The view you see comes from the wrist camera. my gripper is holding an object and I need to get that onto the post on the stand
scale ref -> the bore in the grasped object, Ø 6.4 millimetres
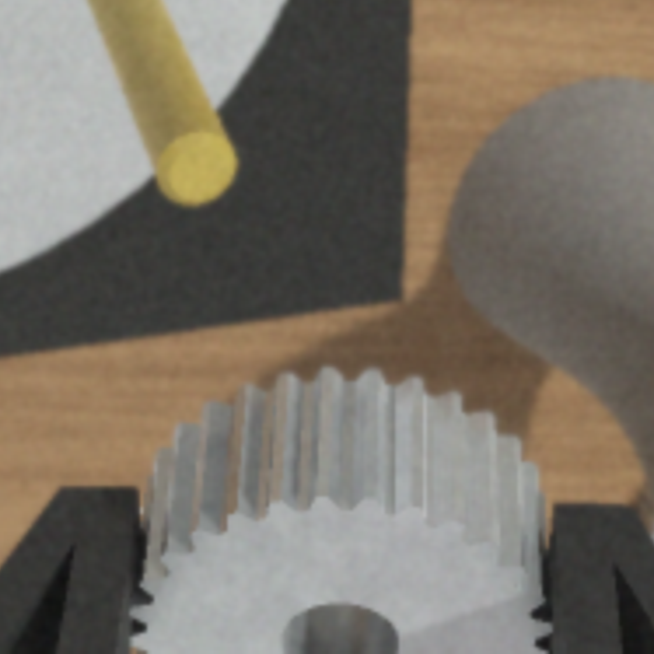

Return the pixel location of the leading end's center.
(344, 510)
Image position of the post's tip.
(198, 173)
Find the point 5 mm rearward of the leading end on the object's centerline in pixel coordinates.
(342, 584)
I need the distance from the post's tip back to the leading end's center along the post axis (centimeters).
4.3 cm
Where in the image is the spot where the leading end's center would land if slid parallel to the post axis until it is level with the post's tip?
(190, 149)
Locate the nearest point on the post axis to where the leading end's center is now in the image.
(354, 539)
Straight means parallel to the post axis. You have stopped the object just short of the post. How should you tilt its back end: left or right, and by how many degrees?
Right, 20°
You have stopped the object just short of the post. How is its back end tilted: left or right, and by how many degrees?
Left, 20°
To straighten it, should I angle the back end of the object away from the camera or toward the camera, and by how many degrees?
Toward the camera, 7 degrees
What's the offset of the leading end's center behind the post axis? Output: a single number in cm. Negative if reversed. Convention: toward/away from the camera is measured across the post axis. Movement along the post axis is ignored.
-0.2
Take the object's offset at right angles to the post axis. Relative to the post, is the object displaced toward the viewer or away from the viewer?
Toward the viewer
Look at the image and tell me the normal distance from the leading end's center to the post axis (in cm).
0.2 cm
